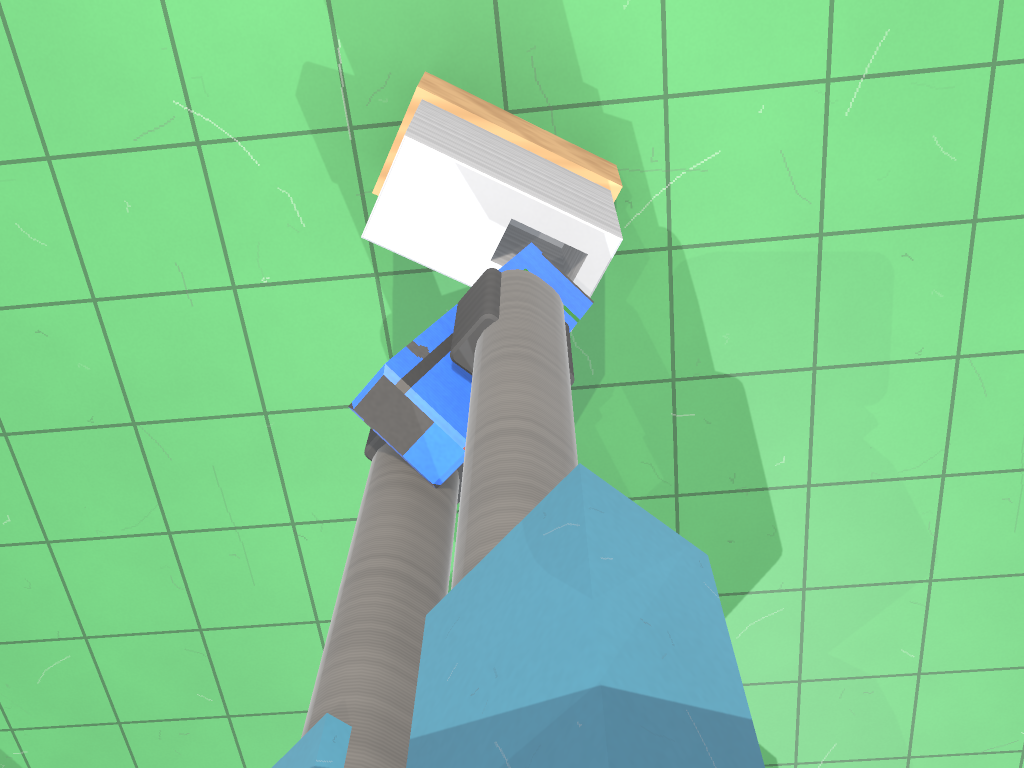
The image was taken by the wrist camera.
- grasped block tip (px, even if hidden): (549, 287)
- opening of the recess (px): (539, 257)
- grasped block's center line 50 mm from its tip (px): (460, 376)
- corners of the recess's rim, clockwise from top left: (511, 218), (588, 254), (565, 295), (490, 260)
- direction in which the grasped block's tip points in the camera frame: [0.31, -0.37, 0.88]
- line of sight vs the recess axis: 20.1°
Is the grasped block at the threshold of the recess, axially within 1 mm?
no
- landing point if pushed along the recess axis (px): (548, 268)
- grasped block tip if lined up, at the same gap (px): (539, 276)
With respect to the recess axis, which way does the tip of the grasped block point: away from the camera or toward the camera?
away
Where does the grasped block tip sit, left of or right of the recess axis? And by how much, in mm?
right, 1.8 mm
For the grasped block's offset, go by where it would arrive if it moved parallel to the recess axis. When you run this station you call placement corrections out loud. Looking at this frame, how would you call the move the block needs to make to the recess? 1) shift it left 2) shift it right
1
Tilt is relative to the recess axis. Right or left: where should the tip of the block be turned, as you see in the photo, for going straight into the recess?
left
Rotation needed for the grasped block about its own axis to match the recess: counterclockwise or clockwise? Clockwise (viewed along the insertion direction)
counterclockwise
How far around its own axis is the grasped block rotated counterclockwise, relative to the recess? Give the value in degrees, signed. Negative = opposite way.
-13.7
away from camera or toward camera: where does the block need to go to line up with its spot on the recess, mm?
toward camera, 2.4 mm
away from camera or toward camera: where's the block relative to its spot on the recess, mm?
away from camera, 2.4 mm
